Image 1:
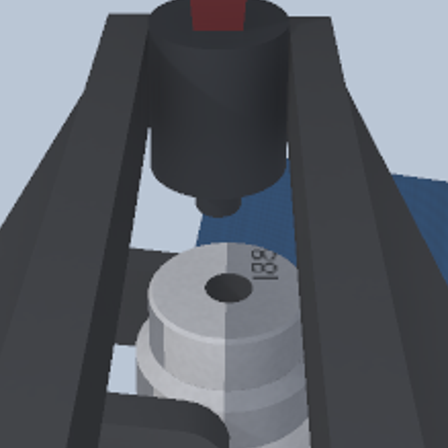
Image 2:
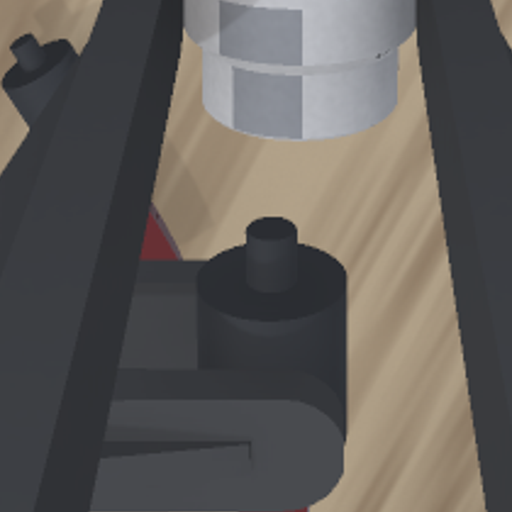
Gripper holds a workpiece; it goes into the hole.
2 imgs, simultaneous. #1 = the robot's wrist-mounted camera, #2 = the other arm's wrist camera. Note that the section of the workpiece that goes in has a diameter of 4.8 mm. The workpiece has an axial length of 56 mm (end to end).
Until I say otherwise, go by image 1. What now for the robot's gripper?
Shift the workpiece 1 mm to the right and 3 mm away from the viewer. Then guide it straight in.
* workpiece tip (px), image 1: [218, 205]
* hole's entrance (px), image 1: [228, 287]
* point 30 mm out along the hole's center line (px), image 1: [231, 36]
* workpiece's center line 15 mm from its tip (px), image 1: [218, 74]
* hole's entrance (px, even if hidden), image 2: [300, 100]
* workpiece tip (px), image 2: [271, 228]
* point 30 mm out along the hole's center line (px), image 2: [301, 395]
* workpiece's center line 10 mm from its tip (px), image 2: [272, 326]
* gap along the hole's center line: 12 mm
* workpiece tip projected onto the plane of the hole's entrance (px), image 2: [270, 106]
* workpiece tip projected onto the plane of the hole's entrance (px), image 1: [217, 302]
